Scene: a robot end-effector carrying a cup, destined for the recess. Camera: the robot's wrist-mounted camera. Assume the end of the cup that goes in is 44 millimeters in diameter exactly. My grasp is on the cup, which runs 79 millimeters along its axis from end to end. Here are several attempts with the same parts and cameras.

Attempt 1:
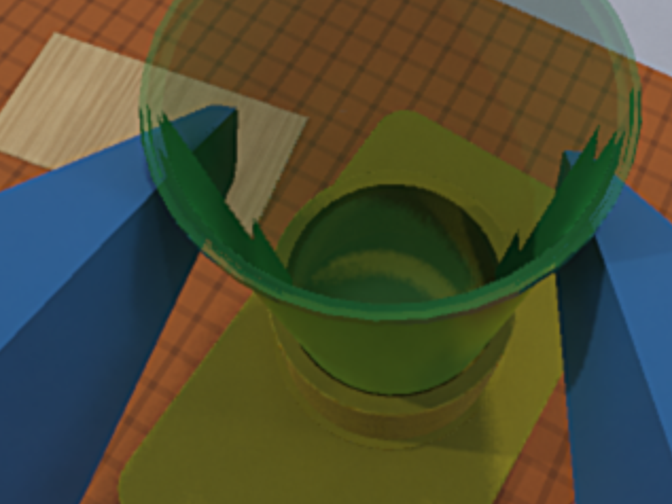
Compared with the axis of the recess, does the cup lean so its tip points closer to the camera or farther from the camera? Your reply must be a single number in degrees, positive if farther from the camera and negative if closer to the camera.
-2
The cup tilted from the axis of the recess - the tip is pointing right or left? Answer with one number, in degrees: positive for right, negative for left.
2
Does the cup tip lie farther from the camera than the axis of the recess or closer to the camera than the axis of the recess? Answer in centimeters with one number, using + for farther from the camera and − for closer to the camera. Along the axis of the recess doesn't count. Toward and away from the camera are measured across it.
-0.29
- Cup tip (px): (393, 285)
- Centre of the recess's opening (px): (393, 283)
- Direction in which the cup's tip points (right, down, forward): [0.01, 0.51, 0.86]

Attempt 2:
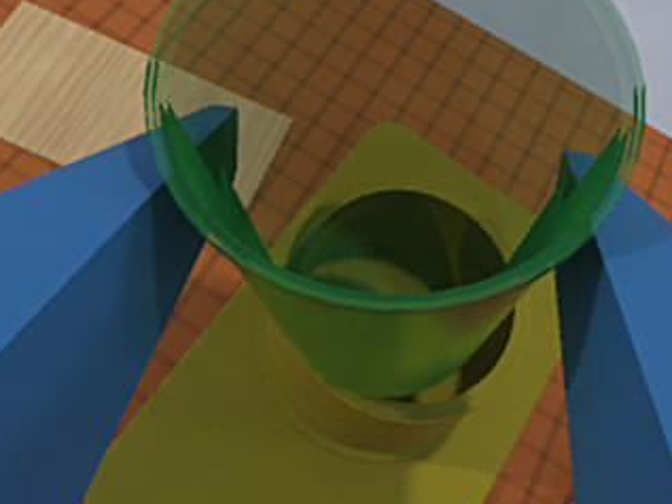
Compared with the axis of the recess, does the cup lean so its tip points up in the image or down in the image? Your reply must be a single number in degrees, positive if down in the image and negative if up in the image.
1
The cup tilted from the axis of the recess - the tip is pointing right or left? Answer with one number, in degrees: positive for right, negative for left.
12
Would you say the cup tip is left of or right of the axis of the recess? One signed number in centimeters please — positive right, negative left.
-0.68
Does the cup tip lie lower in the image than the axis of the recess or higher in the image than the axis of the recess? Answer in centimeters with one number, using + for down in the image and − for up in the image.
0.22
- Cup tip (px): (384, 288)
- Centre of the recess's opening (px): (410, 289)
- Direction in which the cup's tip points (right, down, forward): [-0.03, 0.53, 0.85]

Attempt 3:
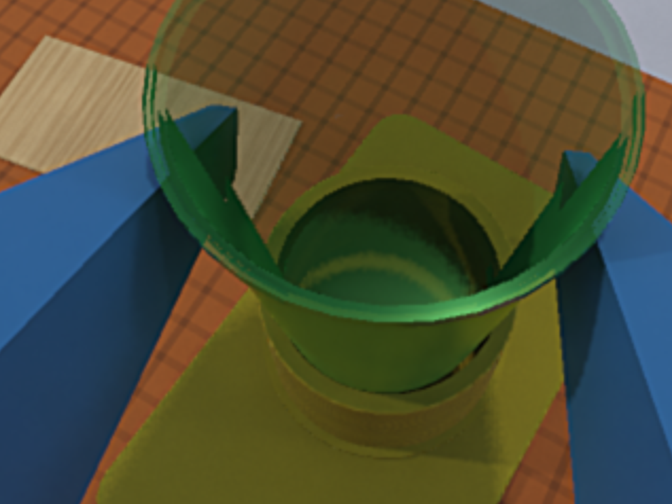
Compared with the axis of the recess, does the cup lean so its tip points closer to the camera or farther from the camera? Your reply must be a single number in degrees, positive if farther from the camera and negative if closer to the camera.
2
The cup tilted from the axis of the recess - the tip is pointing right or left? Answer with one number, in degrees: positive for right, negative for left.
0
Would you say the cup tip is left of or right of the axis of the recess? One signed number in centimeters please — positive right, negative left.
-0.06
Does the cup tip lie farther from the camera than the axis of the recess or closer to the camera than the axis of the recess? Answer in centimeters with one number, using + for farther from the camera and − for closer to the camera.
-0.15
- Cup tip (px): (385, 284)
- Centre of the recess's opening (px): (388, 278)
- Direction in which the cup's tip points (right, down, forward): [-0.03, 0.51, 0.86]

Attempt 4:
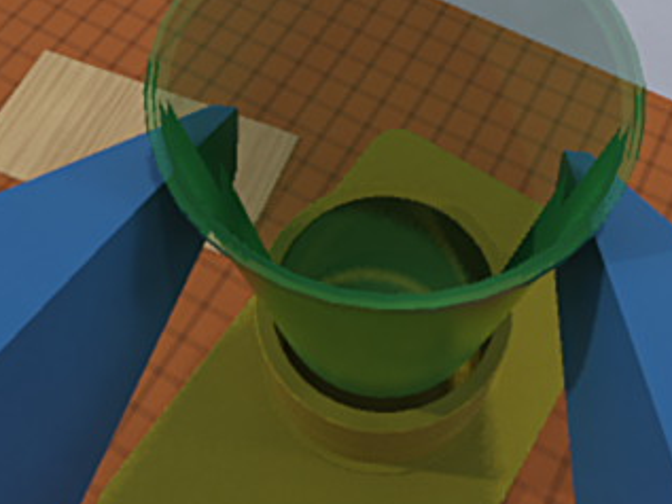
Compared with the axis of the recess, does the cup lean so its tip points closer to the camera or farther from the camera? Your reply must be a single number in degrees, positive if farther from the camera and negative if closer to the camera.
0
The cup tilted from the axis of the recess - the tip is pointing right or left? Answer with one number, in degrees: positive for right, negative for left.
0
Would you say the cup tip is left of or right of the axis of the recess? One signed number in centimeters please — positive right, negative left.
-0.01
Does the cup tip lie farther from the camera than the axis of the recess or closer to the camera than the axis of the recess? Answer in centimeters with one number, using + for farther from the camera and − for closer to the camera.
0.01
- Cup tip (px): (384, 288)
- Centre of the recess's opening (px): (384, 296)
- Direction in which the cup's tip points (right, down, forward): [-0.03, 0.53, 0.85]

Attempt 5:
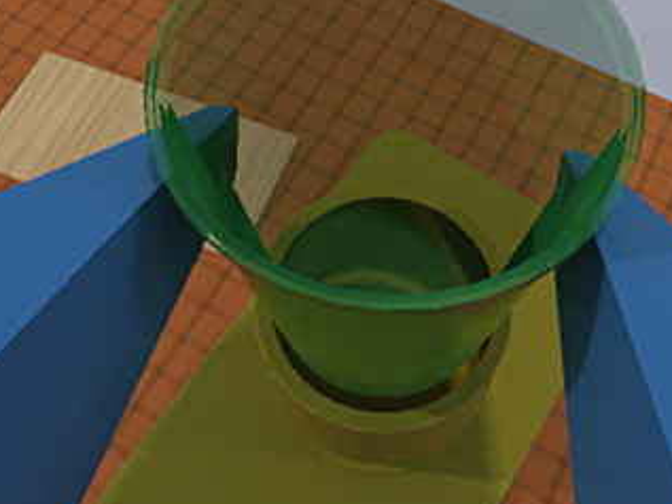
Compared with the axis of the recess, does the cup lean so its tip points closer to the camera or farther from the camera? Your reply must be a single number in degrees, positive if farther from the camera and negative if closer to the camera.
0
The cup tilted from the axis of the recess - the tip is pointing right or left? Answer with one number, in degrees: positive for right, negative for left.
0
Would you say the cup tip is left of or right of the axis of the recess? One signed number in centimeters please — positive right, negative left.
0.00
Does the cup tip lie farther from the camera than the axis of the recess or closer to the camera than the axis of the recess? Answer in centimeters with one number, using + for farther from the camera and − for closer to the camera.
0.00
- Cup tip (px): (384, 288)
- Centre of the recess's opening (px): (384, 297)
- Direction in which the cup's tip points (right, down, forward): [-0.03, 0.53, 0.85]

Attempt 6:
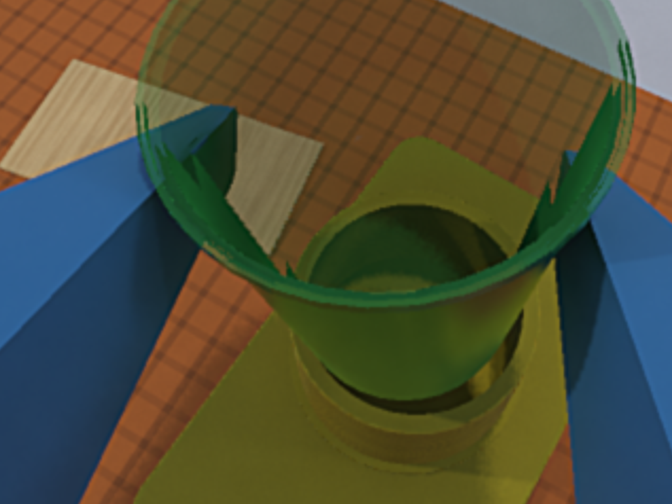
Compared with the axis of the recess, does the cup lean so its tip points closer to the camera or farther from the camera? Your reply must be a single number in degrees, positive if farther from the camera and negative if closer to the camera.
0
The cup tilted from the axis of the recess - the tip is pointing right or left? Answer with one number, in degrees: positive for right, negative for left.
4
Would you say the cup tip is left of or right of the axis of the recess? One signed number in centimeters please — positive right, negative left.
-0.22
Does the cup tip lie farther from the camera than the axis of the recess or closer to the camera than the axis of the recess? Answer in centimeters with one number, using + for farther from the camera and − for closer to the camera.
-0.17
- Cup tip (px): (405, 291)
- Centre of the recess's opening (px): (414, 302)
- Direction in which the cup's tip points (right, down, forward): [0.05, 0.54, 0.84]

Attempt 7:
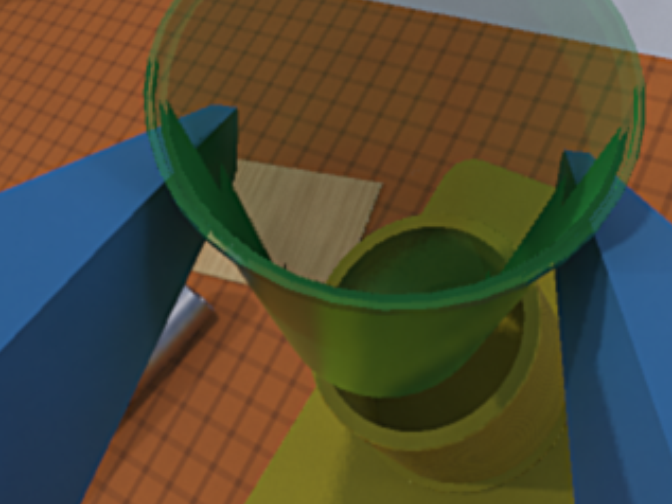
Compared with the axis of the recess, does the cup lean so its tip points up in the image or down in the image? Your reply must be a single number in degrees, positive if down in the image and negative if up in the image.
-3
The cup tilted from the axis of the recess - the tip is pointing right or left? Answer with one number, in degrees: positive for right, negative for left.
-22
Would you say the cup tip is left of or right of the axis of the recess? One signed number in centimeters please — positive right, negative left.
-0.09
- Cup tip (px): (384, 288)
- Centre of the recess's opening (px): (419, 322)
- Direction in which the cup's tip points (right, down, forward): [-0.03, 0.53, 0.85]

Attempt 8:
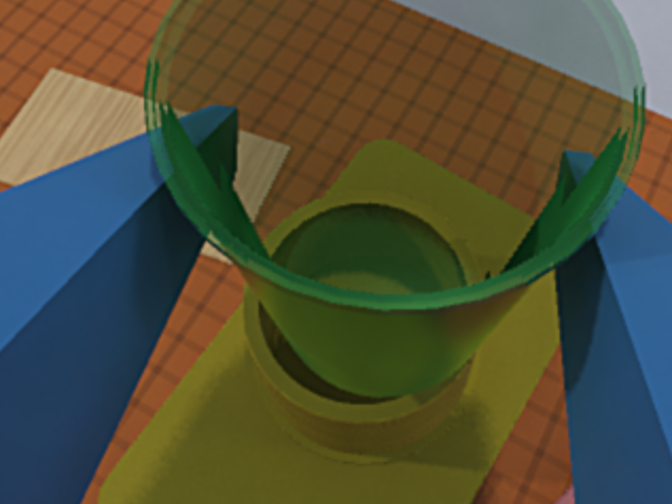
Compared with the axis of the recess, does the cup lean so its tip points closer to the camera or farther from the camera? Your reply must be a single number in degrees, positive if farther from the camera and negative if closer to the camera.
1
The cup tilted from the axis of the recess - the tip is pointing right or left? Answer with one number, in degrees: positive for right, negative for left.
-1
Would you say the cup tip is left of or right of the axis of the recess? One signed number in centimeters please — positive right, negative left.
0.46
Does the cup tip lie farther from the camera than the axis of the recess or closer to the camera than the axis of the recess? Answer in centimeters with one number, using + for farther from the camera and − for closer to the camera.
-0.48
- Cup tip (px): (384, 288)
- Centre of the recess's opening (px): (363, 297)
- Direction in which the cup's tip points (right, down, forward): [-0.03, 0.53, 0.85]
